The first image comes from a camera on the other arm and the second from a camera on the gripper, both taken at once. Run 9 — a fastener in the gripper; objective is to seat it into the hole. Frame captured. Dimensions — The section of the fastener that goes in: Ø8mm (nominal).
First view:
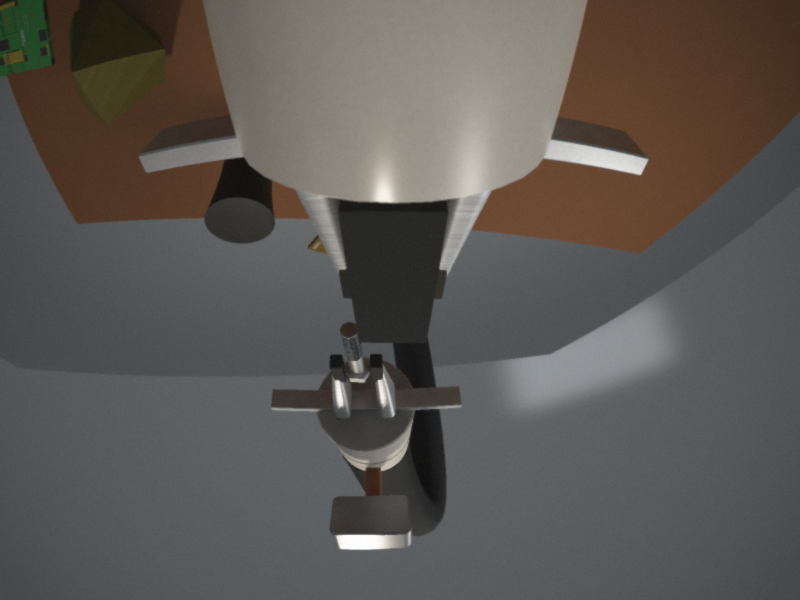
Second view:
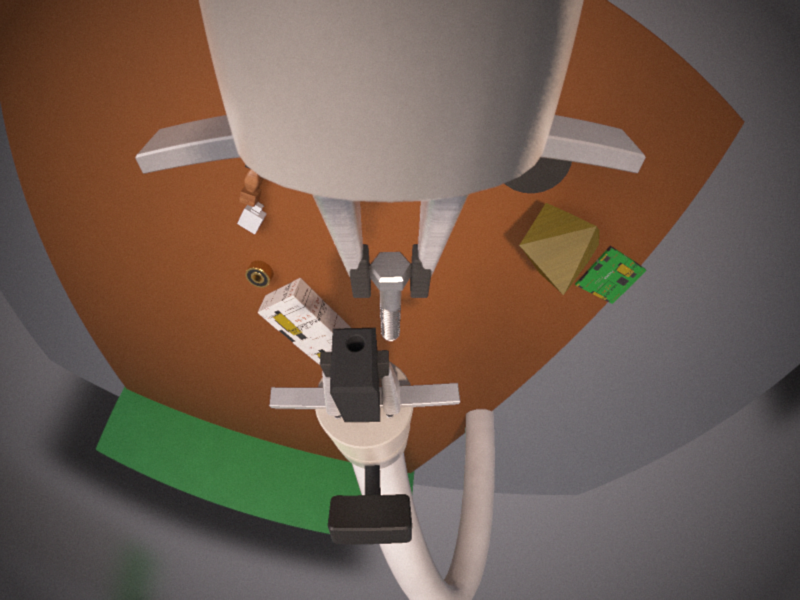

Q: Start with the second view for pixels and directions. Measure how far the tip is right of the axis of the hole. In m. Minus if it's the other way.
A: 0.0165
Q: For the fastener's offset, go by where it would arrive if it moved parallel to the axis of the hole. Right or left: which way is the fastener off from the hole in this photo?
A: It's off to the right.
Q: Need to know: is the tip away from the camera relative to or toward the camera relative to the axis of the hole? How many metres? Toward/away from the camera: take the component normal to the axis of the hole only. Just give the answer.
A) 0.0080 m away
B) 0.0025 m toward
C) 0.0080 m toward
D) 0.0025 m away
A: C
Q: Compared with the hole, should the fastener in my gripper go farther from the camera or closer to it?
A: It should go farther from the camera.
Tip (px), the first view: (349, 329)
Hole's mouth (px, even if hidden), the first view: (390, 285)
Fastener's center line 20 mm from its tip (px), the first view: (353, 350)
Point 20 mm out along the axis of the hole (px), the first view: (390, 314)
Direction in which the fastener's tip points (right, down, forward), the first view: [0.01, -0.57, -0.82]
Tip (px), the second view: (390, 333)
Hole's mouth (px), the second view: (355, 343)
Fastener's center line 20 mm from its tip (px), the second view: (390, 307)
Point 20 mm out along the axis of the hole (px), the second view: (351, 322)
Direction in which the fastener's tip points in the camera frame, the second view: [-0.01, 0.57, 0.82]
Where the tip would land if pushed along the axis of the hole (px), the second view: (390, 354)
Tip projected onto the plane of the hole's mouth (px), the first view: (343, 300)
